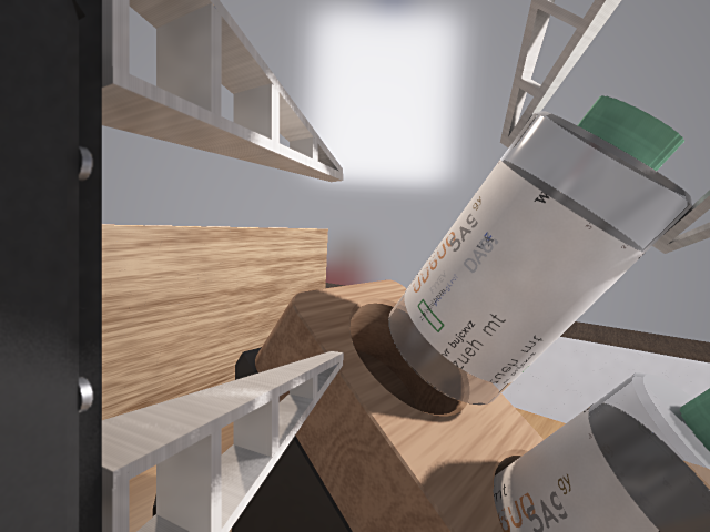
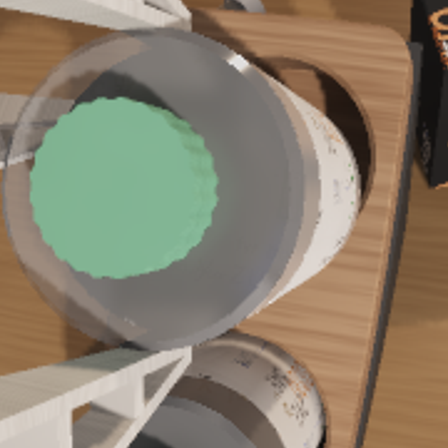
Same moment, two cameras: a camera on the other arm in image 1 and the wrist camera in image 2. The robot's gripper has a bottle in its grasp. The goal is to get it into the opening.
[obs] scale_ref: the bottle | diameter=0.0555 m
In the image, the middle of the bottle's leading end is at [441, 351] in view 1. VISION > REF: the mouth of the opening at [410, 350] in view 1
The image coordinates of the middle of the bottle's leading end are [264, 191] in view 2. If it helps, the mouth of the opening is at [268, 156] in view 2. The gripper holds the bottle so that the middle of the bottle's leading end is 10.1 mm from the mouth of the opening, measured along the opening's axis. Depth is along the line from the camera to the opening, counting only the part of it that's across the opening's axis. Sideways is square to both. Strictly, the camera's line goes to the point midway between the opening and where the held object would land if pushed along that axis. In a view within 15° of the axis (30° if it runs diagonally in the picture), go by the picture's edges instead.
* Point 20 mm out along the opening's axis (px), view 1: [437, 320]
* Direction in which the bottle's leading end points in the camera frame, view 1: [-0.47, 0.77, 0.43]
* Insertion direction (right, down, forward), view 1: [-0.50, 0.74, 0.45]
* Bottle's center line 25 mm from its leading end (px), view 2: [243, 190]
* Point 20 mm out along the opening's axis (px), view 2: [252, 156]
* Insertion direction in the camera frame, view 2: [0.28, -0.02, 0.96]
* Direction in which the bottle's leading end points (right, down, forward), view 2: [0.28, 0.03, 0.96]
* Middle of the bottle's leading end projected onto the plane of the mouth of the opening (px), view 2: [271, 189]
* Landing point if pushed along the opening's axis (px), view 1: [427, 366]
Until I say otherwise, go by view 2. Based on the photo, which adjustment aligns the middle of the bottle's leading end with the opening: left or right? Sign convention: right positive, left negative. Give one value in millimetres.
-1.1
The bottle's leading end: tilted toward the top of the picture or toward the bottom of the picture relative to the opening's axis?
Down
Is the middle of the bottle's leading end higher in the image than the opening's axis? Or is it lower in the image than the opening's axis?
Lower
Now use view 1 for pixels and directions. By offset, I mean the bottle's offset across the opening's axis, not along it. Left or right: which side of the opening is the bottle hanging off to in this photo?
right
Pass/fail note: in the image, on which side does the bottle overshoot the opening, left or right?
Right
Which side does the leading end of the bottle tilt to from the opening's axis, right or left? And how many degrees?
Right, 3°
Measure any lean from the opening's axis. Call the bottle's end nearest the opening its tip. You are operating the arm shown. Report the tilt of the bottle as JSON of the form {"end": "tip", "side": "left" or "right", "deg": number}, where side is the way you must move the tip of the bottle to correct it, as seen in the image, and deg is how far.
{"end": "tip", "side": "left", "deg": 3}
